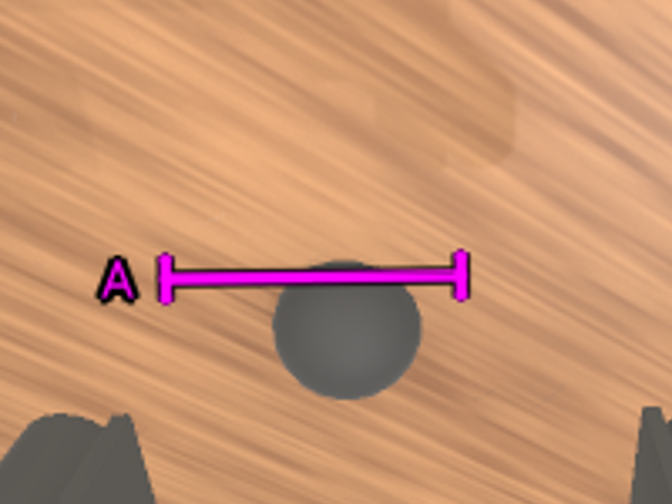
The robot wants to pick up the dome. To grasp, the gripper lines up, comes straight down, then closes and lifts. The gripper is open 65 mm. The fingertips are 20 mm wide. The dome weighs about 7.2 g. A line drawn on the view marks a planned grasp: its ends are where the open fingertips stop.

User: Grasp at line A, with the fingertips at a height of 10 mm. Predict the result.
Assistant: It slips out as the fingers close.
